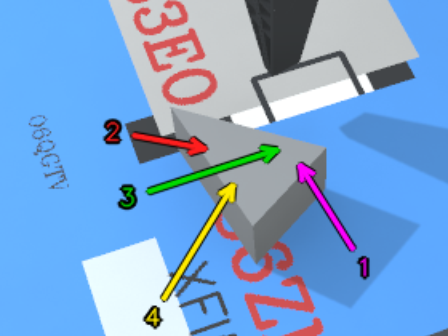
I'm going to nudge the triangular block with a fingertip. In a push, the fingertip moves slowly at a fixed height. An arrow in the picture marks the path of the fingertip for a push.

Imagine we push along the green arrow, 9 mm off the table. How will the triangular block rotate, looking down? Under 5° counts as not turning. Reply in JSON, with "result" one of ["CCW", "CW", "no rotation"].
{"result": "CW"}
